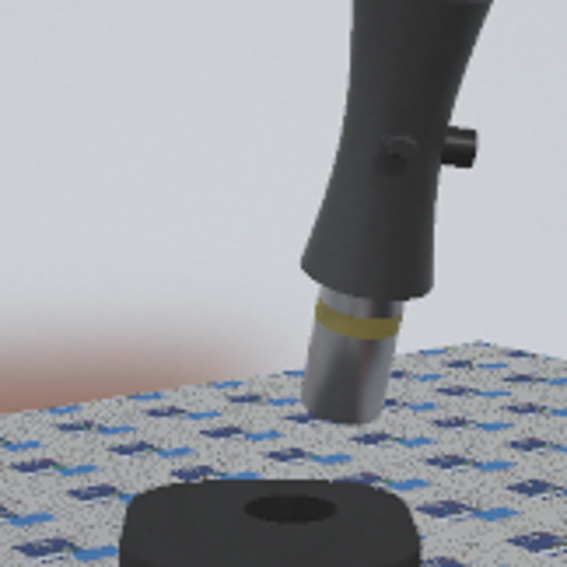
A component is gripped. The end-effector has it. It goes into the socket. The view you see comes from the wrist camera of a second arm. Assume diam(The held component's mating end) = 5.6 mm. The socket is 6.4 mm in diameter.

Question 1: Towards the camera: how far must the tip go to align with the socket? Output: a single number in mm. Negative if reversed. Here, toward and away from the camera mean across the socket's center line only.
0.7

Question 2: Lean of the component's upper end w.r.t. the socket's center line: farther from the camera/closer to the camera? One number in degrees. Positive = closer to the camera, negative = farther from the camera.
14

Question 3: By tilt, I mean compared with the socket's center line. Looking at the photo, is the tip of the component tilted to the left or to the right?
To the left.

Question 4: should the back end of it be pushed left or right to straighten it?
left
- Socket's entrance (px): x=290, y=508
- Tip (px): x=340, y=405
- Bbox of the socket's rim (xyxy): [243, 494, 338, 523]
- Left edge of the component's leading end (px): x=299, y=399
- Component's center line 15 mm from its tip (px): x=381, y=195
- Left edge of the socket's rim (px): x=243, y=507
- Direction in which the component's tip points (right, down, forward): [-0.14, 0.90, 0.40]
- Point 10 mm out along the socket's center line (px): x=291, y=362
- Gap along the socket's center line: 7.0 mm
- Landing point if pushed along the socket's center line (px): x=339, y=506
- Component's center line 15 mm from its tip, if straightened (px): x=343, y=180
